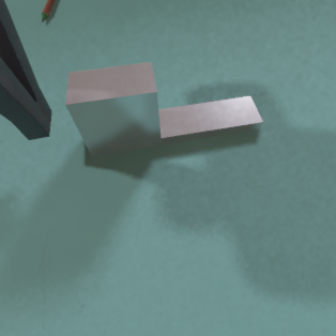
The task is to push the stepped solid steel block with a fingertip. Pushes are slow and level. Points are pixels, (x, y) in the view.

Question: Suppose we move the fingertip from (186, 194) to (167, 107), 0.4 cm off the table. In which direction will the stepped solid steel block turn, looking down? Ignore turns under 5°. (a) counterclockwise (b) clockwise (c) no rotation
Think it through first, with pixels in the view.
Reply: In the view, it goes mostly up.
The center of mass is at (138, 113). Projected to the push's height, it's at (141, 130).
The push's line passes right of the center of mass.
Pushing up, right of the center of mass, turns it counterclockwise.
Answer: a
